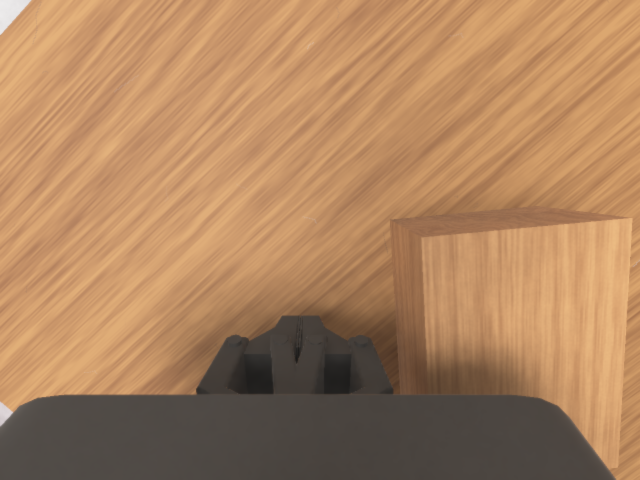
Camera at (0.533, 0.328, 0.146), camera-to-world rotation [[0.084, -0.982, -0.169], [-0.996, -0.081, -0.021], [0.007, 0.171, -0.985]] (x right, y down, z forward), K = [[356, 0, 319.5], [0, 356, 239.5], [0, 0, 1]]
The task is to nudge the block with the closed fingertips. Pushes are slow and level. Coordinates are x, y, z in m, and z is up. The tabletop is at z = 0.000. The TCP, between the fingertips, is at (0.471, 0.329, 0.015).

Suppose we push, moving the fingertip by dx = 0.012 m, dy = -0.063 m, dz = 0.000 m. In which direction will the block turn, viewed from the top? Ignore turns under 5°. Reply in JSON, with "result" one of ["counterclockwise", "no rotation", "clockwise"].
{"result": "no rotation"}
